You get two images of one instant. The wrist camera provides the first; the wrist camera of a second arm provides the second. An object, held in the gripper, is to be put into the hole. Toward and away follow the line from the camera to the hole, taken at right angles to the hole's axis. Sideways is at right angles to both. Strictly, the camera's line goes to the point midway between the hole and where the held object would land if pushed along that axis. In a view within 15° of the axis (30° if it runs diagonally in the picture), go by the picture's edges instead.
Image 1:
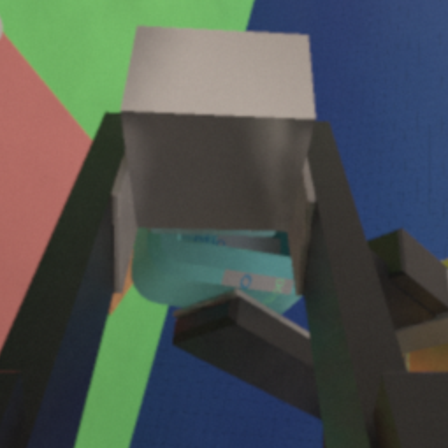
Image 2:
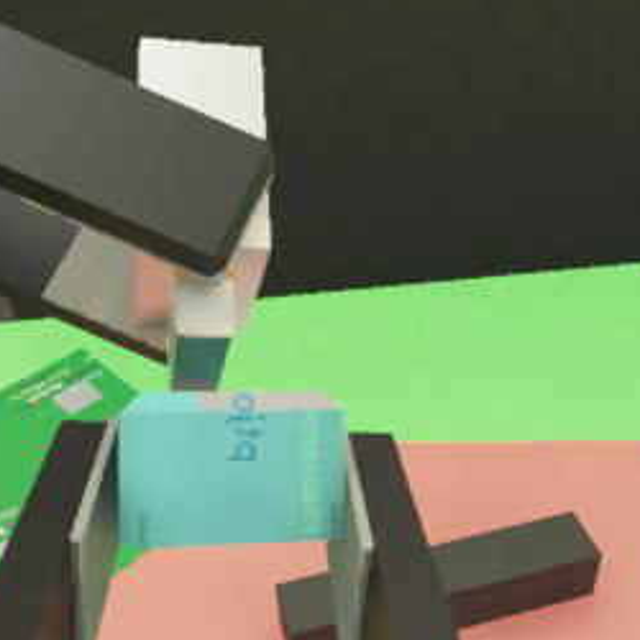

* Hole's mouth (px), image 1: (244, 226)
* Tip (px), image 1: (214, 219)
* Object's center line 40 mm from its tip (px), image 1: (220, 97)
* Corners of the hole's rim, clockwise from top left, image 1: (185, 194), (300, 216), (302, 257), (182, 236)
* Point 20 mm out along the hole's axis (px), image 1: (280, 181)
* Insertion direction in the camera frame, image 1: [-0.40, 0.61, 0.68]
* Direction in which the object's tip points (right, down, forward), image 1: [-0.11, 0.67, 0.73]
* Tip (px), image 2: (198, 369)
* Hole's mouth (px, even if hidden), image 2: (219, 396)
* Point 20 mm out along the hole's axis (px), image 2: (217, 249)
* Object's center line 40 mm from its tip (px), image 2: (195, 137)
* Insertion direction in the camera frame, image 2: [0.02, 1.00, -0.09]
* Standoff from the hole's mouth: 0.4 cm
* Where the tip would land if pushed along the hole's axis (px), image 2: (198, 398)
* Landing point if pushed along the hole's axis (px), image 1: (207, 228)
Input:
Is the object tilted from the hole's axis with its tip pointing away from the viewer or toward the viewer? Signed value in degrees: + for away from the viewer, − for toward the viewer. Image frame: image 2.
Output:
-17
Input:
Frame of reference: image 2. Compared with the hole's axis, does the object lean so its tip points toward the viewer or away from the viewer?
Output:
Toward
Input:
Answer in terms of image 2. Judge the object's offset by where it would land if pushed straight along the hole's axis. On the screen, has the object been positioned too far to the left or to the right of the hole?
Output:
It has been positioned too far to the left.
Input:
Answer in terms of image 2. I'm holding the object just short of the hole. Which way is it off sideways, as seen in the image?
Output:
Left.
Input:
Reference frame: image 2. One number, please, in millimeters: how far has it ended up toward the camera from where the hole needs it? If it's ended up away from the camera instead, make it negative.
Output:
-8 mm
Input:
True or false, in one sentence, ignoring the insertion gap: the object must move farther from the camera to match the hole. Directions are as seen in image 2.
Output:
False, it must not move farther from the camera.
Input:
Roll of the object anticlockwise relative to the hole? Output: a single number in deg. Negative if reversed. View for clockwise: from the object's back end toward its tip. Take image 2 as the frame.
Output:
0
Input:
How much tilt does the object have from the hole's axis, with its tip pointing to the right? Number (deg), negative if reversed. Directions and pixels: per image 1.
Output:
15
